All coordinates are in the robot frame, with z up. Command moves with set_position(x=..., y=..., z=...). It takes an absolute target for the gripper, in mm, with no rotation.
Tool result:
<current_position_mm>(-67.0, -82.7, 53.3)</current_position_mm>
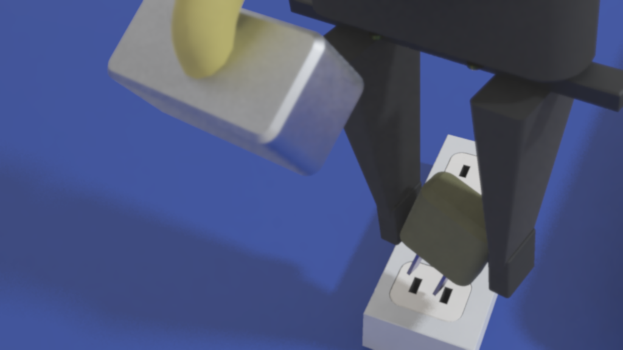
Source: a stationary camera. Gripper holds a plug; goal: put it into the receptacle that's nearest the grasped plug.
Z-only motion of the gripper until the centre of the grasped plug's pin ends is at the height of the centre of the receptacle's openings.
set_position(x=-67.0, y=-82.7, z=45.1)
